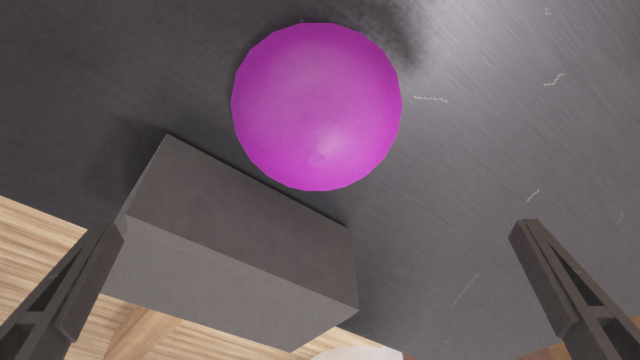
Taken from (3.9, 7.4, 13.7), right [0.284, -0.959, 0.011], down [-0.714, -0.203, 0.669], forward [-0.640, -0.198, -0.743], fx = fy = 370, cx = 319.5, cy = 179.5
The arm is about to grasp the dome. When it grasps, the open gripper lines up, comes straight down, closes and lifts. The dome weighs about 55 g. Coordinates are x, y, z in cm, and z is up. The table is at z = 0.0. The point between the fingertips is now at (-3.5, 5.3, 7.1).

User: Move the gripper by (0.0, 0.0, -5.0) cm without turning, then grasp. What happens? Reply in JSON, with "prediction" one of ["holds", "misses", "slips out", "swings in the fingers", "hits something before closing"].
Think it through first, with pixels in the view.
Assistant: Open fingertips: (173, 128) and (458, 126)
Their height above the table: 2.2 cm
Way in: clear.
The fingers overlap it by 1.4 cm from their tips.
They meet a corner or a slope.
That's too steep for friction to hold.
Answer: {"prediction": "slips out"}

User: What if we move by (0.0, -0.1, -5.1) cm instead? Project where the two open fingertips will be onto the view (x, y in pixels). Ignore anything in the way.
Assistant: (177, 125) and (459, 124)

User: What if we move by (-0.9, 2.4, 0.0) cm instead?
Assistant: (29, 237) and (416, 234)

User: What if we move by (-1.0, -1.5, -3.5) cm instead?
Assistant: (202, 180) and (491, 178)
